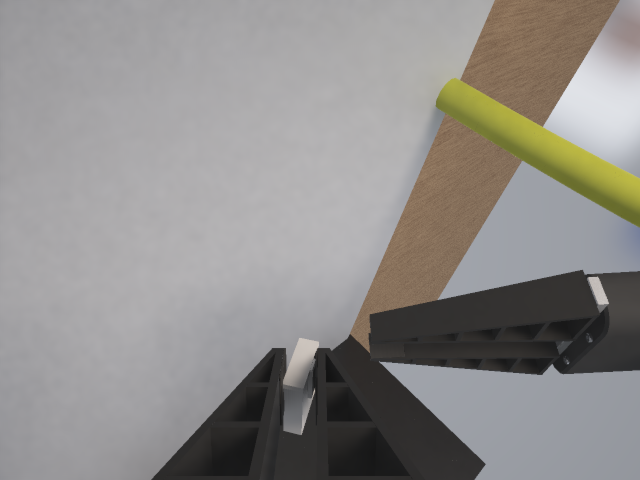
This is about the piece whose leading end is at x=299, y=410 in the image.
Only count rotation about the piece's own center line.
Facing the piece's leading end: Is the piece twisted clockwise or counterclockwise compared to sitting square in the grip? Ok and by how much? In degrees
Counterclockwise, 14°
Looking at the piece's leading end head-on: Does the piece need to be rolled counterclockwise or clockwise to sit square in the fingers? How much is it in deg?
Clockwise, 14°
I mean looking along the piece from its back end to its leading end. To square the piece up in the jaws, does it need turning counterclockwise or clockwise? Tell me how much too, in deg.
Counterclockwise, 14°
